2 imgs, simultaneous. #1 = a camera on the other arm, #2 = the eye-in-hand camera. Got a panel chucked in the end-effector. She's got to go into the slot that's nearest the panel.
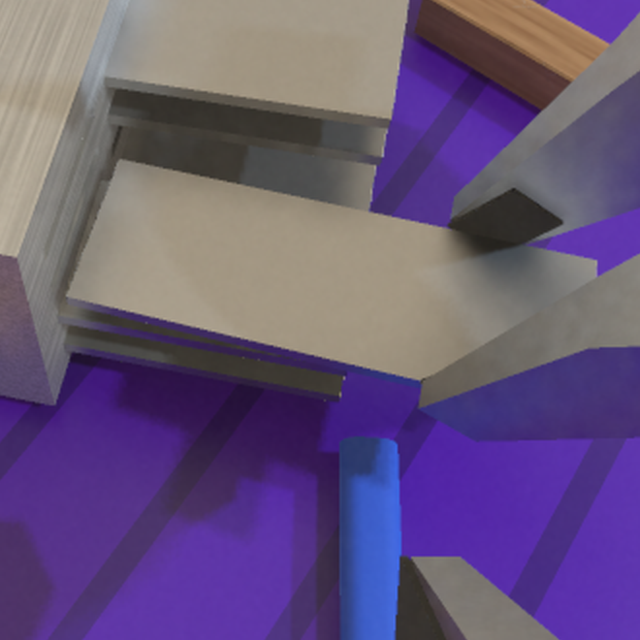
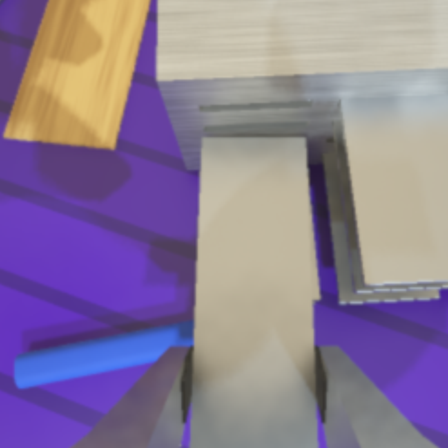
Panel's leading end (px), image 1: (93, 228)
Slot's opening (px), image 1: (76, 216)
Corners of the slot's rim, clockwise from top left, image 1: (97, 143), (99, 154), (52, 294), (50, 284)
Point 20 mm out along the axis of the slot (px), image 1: (174, 233)
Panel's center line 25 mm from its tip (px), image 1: (215, 256)
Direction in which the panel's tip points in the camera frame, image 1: [-0.96, -0.22, 0.17]
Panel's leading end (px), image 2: (253, 139)
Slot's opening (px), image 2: (256, 126)
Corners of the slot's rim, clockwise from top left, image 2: (203, 126), (309, 121), (307, 127), (204, 131)
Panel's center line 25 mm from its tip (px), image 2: (253, 209)
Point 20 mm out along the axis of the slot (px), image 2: (259, 181)
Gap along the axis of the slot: 4 mm
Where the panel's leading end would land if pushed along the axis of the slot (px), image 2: (253, 129)
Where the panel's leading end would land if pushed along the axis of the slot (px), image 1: (75, 225)

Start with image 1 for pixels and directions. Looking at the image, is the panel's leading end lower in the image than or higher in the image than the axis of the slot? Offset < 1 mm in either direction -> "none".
Lower

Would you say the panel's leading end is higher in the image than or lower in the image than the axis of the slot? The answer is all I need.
Lower

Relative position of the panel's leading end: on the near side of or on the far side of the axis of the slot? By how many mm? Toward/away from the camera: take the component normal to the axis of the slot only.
1 mm to the far side

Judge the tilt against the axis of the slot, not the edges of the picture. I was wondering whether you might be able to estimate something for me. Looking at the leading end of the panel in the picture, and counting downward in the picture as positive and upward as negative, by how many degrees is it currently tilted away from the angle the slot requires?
-3°

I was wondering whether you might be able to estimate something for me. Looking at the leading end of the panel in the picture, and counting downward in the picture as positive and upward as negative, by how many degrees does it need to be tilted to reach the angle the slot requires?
+3°
